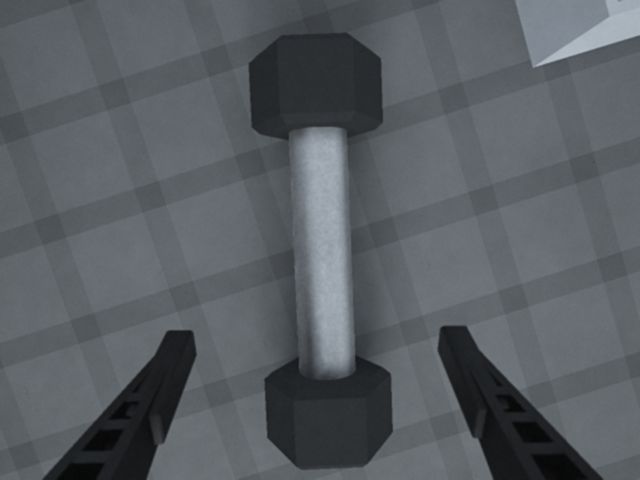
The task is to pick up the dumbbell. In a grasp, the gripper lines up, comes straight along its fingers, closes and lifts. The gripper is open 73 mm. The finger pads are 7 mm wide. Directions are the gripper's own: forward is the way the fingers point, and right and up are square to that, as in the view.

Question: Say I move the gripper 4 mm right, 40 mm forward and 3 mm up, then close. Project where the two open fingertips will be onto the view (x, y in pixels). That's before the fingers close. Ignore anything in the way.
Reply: (231, 272) and (423, 269)

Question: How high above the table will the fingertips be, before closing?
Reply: 42 mm

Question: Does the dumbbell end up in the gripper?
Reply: No.
